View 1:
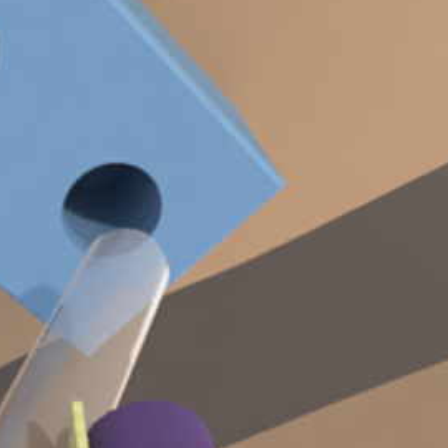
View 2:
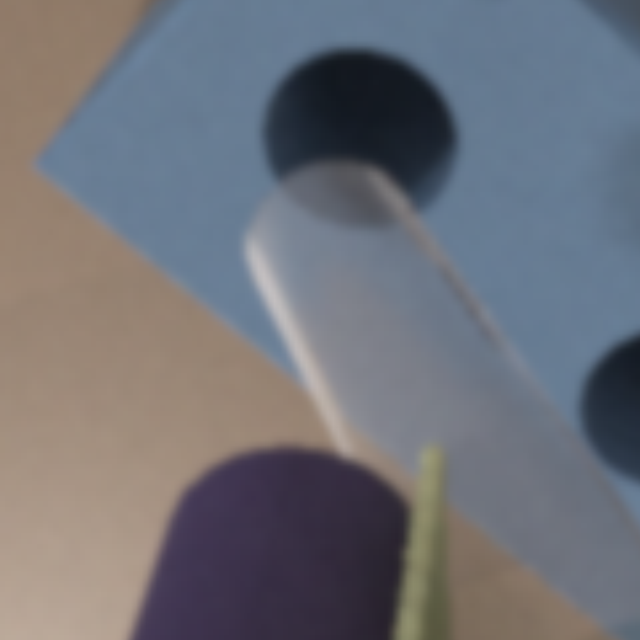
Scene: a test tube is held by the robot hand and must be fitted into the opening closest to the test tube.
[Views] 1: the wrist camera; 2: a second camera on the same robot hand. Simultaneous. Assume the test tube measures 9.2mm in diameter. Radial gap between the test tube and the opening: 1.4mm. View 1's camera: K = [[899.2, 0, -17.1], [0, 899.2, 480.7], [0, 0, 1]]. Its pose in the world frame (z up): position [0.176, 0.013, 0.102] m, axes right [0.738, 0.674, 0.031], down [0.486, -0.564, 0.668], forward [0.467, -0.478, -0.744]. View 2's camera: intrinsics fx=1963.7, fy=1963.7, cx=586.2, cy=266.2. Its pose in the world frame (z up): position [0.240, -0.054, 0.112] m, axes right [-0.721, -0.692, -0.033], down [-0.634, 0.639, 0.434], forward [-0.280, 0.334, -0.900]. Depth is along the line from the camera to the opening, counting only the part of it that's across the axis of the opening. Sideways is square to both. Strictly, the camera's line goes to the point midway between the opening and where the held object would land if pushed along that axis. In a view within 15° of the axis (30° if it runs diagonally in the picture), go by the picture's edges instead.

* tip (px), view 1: [128, 264]
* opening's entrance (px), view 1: [111, 211]
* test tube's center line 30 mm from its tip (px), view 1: [45, 435]
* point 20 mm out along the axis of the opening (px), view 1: [138, 298]
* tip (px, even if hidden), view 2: [327, 233]
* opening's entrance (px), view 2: [360, 140]
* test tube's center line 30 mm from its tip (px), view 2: [492, 506]
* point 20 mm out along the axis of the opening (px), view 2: [306, 287]
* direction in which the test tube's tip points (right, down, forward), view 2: [-0.34, -0.39, 0.85]
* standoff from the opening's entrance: 13.1 mm
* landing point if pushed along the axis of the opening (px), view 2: [360, 142]
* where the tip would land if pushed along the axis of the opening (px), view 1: [111, 210]
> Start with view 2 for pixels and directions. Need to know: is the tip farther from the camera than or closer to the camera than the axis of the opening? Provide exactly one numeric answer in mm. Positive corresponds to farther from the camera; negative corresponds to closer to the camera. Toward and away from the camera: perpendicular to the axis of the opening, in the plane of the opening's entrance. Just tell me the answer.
0.1
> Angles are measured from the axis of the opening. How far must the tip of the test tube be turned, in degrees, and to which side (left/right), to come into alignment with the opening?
19.9 degrees, right
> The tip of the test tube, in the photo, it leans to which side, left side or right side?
left
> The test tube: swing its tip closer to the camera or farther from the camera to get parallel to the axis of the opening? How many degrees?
closer, 9.2°
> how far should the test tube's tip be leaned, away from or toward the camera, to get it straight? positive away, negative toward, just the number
-9.2°
